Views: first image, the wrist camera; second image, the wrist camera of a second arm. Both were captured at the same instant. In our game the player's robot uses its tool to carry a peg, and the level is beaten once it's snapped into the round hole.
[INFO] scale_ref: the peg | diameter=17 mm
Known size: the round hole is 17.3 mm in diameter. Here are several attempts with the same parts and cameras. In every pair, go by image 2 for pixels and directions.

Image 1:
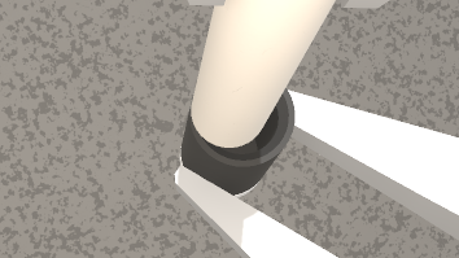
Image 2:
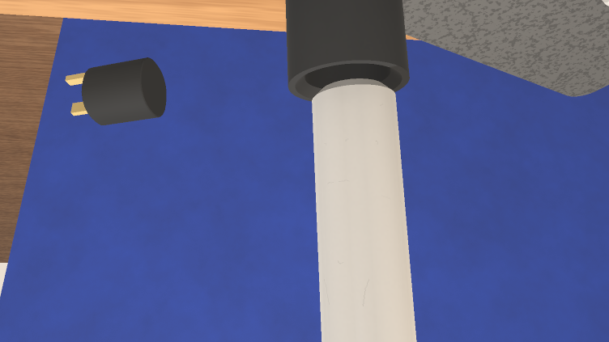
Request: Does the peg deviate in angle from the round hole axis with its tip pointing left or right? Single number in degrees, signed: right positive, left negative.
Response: 0
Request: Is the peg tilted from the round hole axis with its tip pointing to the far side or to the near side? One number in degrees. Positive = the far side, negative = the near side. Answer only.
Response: 0
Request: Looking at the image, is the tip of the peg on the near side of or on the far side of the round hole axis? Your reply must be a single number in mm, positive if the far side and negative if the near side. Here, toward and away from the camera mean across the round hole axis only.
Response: +3.2
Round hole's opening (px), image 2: [347, 84]
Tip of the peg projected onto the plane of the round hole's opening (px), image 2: [352, 89]

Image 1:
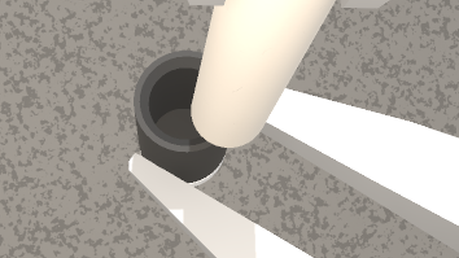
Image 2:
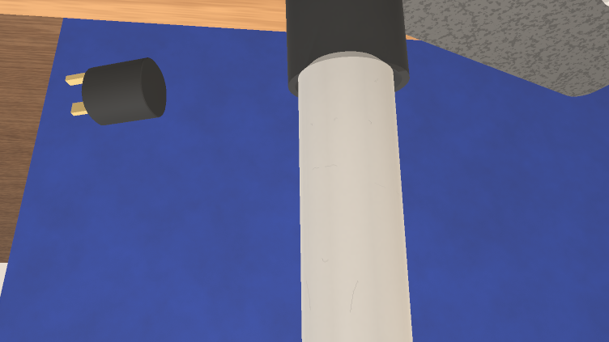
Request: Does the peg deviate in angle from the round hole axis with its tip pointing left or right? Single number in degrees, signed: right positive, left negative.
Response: +1
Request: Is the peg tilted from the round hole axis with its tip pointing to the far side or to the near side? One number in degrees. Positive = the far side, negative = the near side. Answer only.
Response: +2
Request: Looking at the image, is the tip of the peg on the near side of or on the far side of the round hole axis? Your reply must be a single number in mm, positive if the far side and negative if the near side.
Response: -10.0
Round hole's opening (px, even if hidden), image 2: [347, 84]
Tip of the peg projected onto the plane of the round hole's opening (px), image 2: [344, 65]

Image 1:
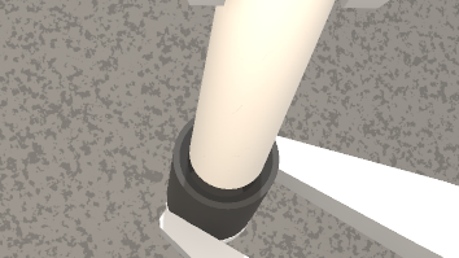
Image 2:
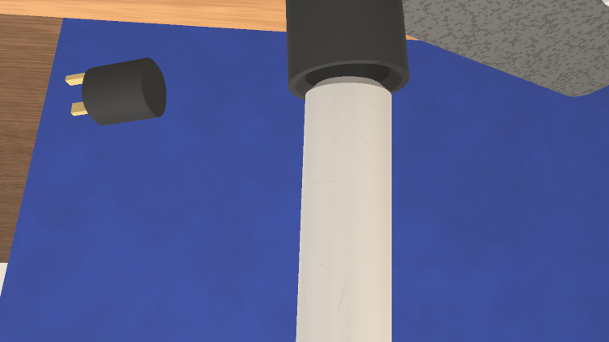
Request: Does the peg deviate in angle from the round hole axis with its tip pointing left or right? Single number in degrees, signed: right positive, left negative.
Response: +4
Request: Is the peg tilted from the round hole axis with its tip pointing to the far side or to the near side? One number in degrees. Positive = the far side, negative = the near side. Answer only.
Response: -1
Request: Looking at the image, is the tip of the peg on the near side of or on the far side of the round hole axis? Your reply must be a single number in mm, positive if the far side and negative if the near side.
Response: 0.0
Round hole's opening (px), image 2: [347, 84]
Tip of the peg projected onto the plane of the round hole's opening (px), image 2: [347, 84]

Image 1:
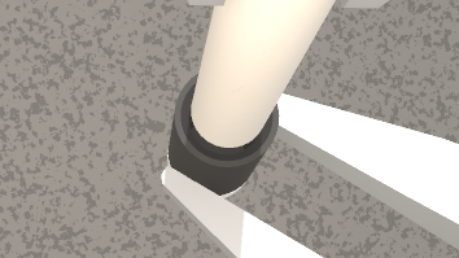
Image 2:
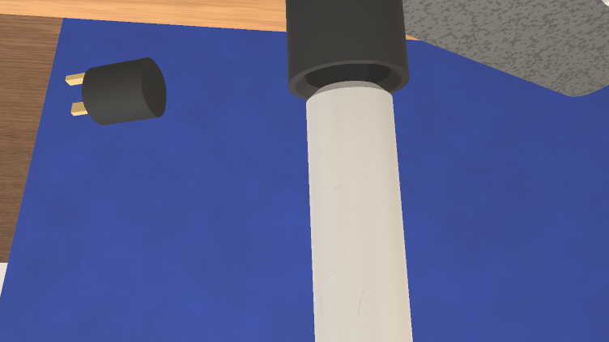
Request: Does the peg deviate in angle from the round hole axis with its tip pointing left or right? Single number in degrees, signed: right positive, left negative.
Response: 0
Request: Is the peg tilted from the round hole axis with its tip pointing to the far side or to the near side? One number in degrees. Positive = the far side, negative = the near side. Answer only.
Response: 0
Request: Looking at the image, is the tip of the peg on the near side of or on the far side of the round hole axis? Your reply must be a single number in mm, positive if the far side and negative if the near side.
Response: 0.0
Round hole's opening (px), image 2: [347, 84]
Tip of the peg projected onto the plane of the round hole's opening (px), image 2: [347, 84]
